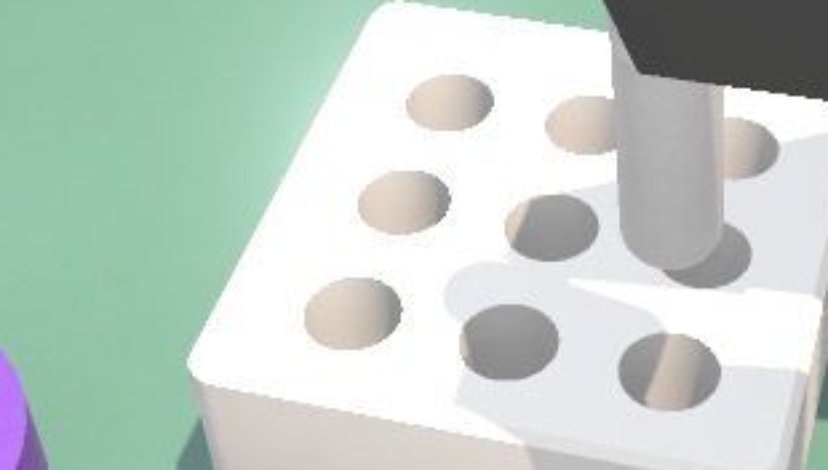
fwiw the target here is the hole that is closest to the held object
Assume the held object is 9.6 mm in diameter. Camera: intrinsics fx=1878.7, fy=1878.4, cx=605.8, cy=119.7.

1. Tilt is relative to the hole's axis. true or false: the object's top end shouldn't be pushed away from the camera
false
